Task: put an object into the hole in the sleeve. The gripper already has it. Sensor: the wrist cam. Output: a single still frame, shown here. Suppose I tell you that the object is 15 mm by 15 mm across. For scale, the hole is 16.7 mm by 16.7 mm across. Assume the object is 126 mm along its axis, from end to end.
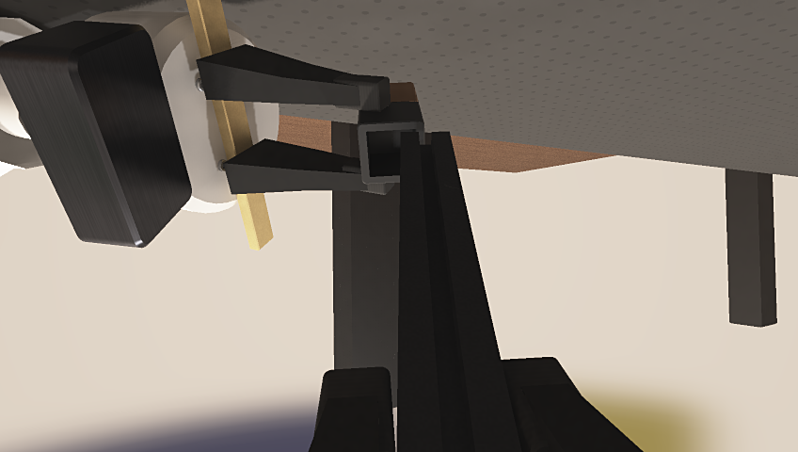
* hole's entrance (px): [392, 153]
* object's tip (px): [424, 154]
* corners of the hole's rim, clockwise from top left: [365, 131], [416, 128], [417, 174], [369, 177]
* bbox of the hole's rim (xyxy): [365, 128, 417, 177]
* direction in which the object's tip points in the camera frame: [0.01, -0.54, 0.84]
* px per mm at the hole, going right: 2.9
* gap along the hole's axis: 11.4 mm
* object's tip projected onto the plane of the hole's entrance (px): [421, 140]
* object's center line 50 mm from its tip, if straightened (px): [445, 244]

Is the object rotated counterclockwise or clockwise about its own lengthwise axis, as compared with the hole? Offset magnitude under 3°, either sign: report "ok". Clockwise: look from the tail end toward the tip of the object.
ok

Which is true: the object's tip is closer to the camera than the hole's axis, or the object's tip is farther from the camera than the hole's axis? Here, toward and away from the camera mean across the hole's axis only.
closer

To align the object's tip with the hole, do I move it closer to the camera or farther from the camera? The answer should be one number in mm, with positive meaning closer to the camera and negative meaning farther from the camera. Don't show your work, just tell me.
-2.9

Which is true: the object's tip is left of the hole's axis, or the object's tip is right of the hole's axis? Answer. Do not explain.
right
